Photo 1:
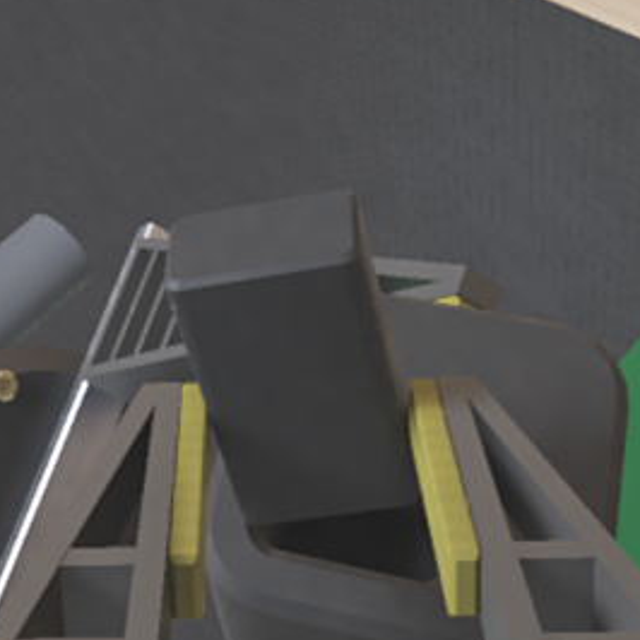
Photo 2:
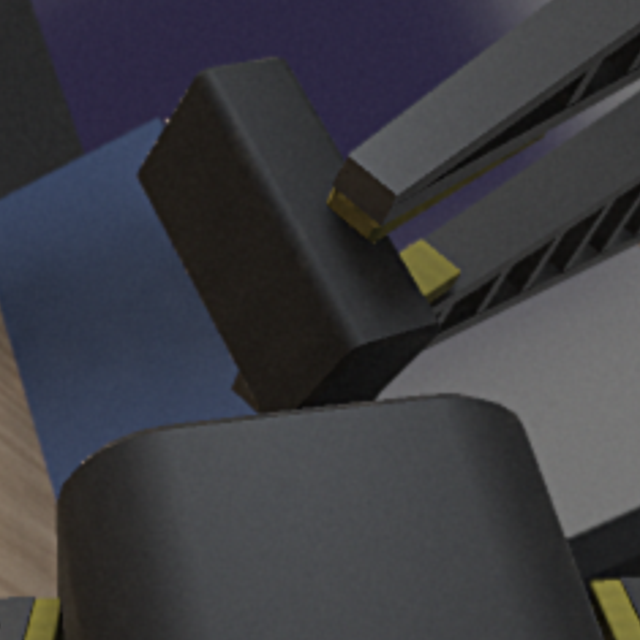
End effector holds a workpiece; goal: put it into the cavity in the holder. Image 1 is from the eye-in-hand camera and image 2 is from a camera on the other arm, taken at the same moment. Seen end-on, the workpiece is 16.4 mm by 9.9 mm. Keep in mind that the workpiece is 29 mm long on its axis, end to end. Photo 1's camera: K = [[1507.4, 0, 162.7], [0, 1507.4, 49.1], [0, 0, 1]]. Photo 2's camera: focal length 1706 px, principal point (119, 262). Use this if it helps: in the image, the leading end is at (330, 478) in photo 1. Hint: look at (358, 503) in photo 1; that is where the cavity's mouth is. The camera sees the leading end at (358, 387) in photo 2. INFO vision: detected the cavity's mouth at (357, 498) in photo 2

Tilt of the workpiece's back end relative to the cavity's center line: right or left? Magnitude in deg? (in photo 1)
left, 7.6°
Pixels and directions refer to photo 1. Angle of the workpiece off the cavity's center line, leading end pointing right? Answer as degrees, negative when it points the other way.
7.6
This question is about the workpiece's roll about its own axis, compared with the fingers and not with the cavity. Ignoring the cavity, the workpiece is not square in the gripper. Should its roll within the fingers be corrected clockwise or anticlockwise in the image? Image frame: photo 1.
Anticlockwise
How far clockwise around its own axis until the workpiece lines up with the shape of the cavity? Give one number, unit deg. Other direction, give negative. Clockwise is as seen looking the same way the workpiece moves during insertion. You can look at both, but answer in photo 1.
16.1
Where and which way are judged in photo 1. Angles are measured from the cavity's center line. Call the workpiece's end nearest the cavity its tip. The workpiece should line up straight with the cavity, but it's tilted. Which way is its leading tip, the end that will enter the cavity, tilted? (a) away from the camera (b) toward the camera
b
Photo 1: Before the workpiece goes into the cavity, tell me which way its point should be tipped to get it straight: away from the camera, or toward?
Away
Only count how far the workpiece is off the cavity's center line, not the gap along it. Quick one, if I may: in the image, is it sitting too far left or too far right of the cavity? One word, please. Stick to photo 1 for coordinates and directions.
left
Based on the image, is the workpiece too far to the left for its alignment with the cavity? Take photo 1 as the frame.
Yes
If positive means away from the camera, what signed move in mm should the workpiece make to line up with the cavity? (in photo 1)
+1.5 mm
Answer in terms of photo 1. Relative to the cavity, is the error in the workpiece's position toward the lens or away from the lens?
Toward the lens
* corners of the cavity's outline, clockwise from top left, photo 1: (281, 432), (460, 468), (441, 581), (254, 539)
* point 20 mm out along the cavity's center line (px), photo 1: (350, 407)
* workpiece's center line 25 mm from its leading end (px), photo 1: (269, 267)
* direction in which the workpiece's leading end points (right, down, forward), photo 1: [0.26, 0.84, 0.47]
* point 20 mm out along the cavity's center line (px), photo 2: (301, 304)
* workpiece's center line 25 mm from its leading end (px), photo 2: (224, 147)
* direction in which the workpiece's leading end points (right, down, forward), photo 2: [0.42, 0.82, -0.38]
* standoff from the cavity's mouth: 9.3 mm
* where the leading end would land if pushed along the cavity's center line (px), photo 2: (386, 482)
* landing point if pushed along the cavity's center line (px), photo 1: (335, 520)
